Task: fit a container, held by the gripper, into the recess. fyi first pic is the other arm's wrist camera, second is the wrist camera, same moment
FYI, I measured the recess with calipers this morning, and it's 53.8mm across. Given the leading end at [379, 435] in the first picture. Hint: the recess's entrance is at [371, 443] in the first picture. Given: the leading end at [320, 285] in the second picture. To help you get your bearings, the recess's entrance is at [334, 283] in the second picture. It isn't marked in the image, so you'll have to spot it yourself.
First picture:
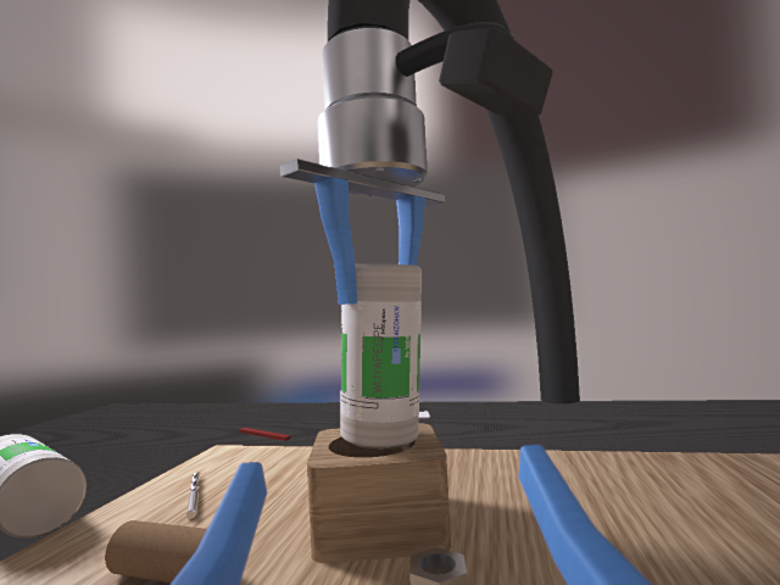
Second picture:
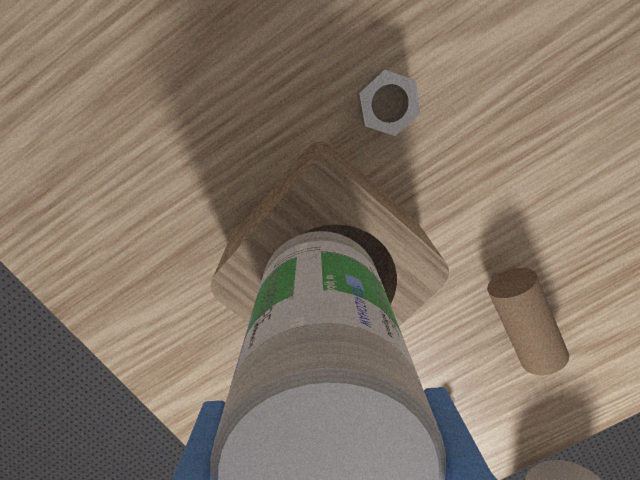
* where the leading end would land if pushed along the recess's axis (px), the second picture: [320, 282]
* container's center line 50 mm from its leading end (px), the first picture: [380, 356]
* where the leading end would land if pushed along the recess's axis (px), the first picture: [379, 440]

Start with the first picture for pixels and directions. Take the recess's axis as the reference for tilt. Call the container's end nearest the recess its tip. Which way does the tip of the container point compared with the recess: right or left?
Left

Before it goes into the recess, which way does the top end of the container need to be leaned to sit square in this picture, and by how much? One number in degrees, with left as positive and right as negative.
4°

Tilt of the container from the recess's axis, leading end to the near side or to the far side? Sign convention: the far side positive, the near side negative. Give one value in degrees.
+3

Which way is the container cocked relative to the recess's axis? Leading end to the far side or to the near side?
far side
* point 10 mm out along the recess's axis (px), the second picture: [336, 294]

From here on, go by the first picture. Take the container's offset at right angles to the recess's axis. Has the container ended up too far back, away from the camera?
Yes

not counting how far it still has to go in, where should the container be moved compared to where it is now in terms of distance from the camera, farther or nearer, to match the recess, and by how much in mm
nearer, 4 mm
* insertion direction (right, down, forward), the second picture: [-0.03, -0.35, 0.93]
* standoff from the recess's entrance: 0.3 cm
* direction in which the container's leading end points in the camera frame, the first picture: [-0.02, 1.00, 0.05]
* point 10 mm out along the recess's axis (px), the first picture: [371, 426]

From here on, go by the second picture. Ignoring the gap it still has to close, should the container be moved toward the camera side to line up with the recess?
No
